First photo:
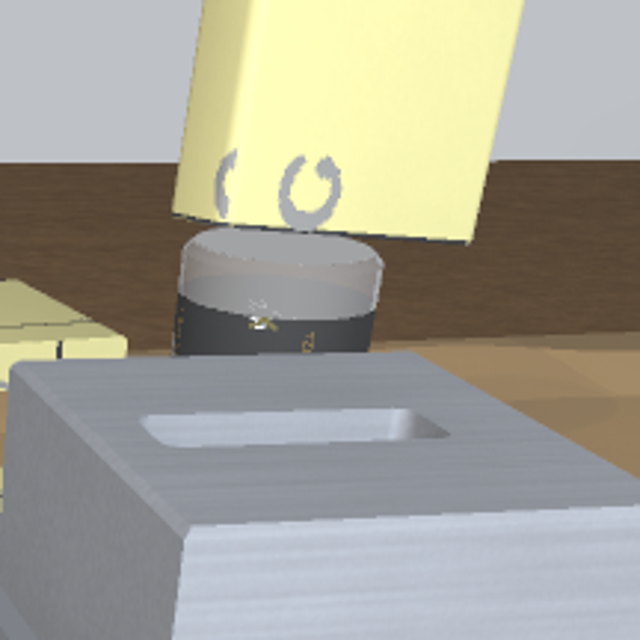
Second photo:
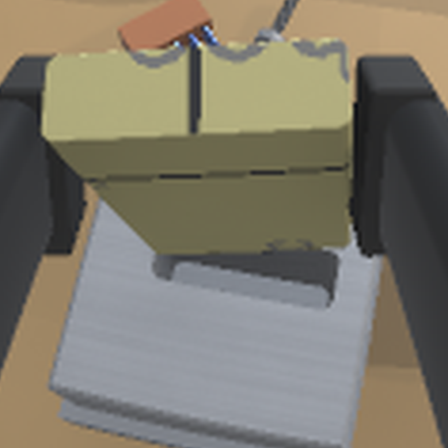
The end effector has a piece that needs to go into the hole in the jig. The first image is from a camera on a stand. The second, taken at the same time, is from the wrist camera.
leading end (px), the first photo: (323, 231)
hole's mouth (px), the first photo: (293, 426)
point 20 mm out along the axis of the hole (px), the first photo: (317, 265)
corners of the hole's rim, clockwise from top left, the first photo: (130, 416), (409, 407), (457, 437), (166, 447)
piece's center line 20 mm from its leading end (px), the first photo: (358, 47)
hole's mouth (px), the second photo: (245, 265)
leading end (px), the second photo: (250, 222)
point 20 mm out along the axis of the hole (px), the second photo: (244, 238)
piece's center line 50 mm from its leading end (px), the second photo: (210, 132)
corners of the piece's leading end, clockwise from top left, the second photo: (152, 196), (348, 188), (351, 248), (151, 255)
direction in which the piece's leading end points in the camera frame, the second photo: [0.13, 0.42, 0.90]
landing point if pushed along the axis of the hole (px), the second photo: (251, 257)
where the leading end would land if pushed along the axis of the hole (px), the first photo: (293, 431)
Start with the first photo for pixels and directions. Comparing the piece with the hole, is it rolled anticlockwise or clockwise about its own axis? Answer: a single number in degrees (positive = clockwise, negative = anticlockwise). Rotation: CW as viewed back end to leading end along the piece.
-11.8
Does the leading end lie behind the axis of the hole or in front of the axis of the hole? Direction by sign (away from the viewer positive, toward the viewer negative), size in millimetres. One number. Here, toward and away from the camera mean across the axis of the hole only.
-2
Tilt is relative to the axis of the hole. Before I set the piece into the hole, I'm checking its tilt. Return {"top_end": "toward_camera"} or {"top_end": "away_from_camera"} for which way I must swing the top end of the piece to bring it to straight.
{"top_end": "toward_camera"}
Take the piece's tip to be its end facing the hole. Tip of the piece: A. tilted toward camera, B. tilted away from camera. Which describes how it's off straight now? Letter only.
A
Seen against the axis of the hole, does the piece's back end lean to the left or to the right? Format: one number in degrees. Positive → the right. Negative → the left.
2.0
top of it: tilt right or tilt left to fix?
left
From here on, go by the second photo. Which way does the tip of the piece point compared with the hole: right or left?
Right
